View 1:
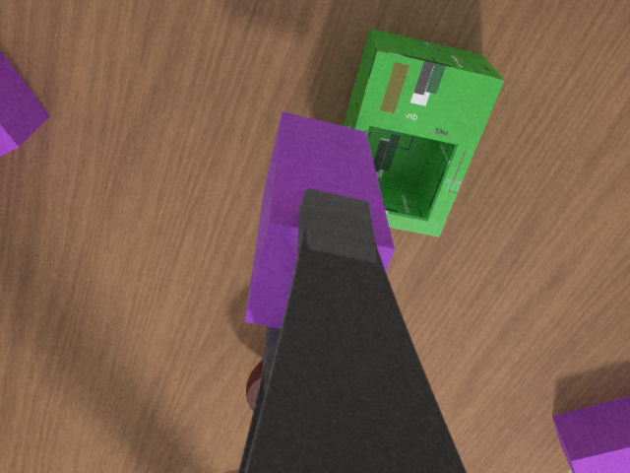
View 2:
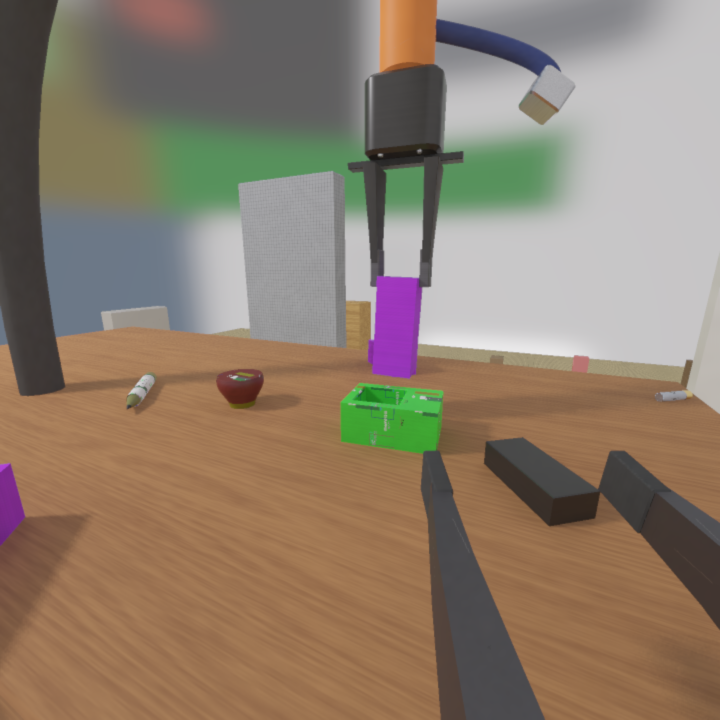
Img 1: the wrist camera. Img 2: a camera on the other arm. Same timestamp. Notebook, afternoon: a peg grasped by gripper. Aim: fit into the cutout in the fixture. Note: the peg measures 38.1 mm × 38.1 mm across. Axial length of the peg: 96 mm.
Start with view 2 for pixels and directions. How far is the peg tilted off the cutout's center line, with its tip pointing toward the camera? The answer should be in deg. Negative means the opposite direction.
0
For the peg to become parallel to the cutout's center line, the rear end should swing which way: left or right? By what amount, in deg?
2° left
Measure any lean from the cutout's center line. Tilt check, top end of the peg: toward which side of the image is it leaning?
Right
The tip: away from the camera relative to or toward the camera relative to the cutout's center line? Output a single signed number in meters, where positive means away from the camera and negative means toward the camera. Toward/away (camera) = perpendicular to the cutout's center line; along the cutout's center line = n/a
0.0418
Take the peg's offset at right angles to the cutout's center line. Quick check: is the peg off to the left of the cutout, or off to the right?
It's off to the right.
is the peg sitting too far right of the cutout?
yes
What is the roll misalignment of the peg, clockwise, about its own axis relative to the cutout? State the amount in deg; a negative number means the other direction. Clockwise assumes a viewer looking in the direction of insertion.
1
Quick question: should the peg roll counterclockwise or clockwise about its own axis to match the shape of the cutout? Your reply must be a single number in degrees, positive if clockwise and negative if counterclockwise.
-1
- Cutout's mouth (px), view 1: [399, 175]
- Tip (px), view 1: [313, 160]
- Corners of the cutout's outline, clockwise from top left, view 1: [369, 126], [456, 145], [426, 219], [346, 203]
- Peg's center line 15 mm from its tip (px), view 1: [314, 174]
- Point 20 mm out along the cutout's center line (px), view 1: [405, 195]
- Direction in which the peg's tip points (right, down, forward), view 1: [-0.01, -0.50, 0.86]
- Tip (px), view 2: [394, 371]
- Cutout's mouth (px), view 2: [381, 394]
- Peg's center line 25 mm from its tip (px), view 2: [396, 347]
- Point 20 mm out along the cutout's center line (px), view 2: [381, 374]
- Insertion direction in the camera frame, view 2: [0.00, 0.97, 0.25]
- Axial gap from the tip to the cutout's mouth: 0.0113 m
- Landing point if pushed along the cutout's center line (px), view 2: [394, 381]
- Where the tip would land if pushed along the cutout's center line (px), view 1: [313, 149]
